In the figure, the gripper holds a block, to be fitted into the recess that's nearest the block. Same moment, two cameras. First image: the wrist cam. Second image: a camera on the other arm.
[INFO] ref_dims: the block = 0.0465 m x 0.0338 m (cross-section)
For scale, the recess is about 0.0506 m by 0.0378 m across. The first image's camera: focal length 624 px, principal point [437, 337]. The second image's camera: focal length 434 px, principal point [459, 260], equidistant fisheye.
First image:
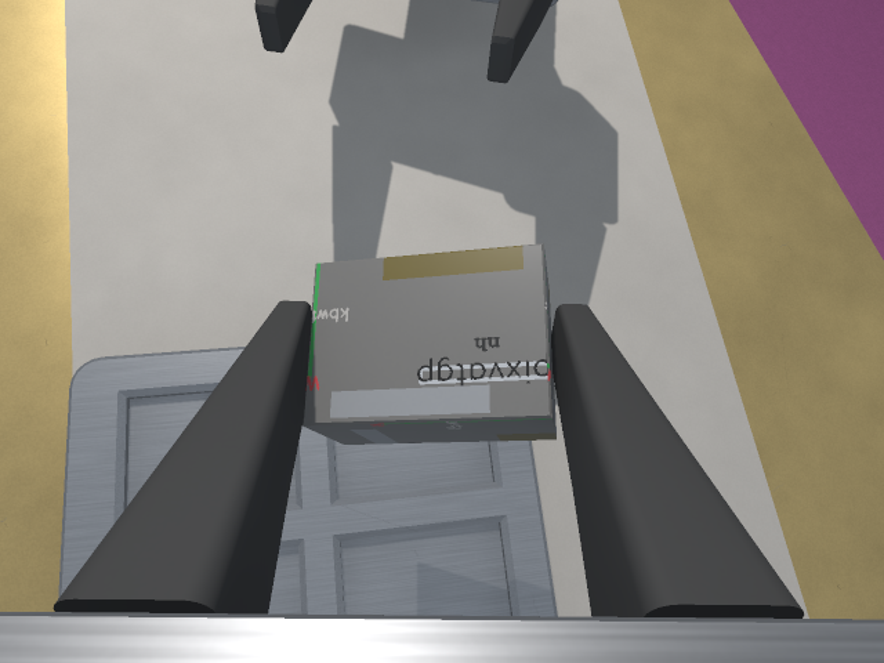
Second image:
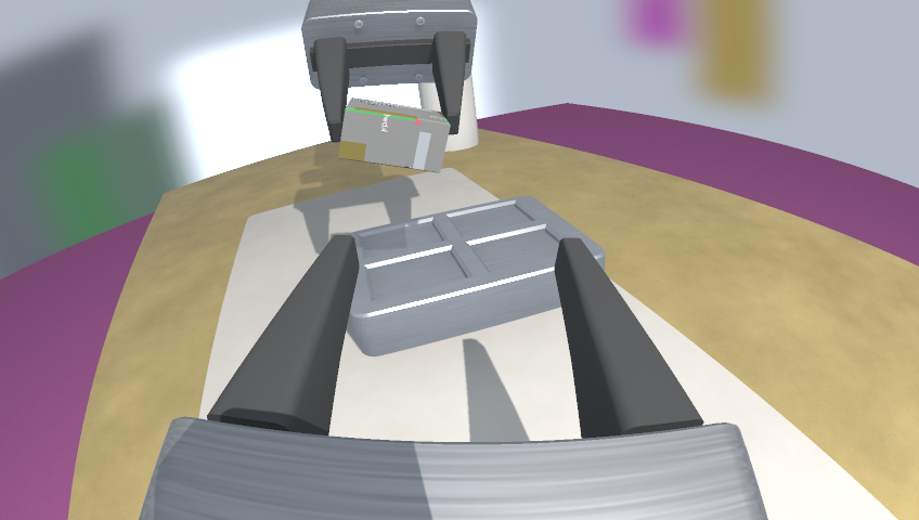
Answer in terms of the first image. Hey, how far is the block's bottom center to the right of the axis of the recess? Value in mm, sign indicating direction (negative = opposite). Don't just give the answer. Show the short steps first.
Bottom at [447, 367], recess at [412, 430]
Gap along the axis ≈ 66.8 mm
Pushed straight in, it lands at [420, 416]
Its miss has a component of 8.7 px to the right
Scale that way ≈ 3.08 px/mm
Offset = 8.7 / 3.08 = 2.8 mm
Answer: 2.8

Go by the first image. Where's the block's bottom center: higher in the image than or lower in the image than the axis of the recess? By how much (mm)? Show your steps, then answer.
Bottom at [447, 367], recess at [412, 430]
Gap along the axis ≈ 66.8 mm
Pushed straight in, it lands at [420, 416]
Its miss has a component of 14.4 px toward the top of the picture
Scale that way ≈ 3.08 px/mm
Offset = 14.4 / 3.08 = 4.7 mm
Answer: Higher, 4.7 mm

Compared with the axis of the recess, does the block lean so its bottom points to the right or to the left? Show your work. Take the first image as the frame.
Bottom at [447, 367]
20 mm back along its center line: [427, 339]
If it were straight, that would be at [461, 342]
The difference has a component of 33.1 px to the left
At about 5.13 px/mm, that's 33.1 / 5.13 = 6.5 mm
Its top leans asin(6.5 / 20) = 19° that way, so its bottom points to the right
Answer: Right

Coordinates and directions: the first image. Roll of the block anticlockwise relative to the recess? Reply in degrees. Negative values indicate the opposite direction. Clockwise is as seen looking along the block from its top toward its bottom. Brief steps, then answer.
Across its bottom, its midline runs from [350, 371] to [551, 362]
Matched to the recess, that would run from [350, 383] to [549, 350]
So it's rolled about 7° clockwise
Answer: -7

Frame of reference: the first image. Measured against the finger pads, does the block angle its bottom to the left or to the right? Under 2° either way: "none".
Right

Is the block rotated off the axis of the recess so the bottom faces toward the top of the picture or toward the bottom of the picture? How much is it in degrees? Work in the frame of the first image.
Down, 2°

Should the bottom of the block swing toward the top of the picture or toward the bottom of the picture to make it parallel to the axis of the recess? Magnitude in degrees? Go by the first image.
Up, 2°

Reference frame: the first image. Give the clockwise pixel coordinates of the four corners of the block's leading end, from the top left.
[354, 305], [547, 291], [554, 438], [346, 443]

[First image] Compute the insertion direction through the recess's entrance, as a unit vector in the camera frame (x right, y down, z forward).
[-0.11, 0.28, 0.95]

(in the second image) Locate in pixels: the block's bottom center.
[389, 156]

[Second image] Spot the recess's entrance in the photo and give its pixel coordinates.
[415, 270]

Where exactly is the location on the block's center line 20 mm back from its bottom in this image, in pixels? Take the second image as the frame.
[396, 115]

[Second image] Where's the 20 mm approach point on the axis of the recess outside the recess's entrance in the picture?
[409, 238]

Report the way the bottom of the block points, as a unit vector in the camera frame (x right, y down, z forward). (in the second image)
[-0.22, 0.87, 0.45]

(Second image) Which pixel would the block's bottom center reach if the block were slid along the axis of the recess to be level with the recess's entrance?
[410, 275]

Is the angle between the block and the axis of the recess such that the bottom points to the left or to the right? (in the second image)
Left

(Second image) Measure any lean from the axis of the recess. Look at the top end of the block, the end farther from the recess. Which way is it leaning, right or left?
Right
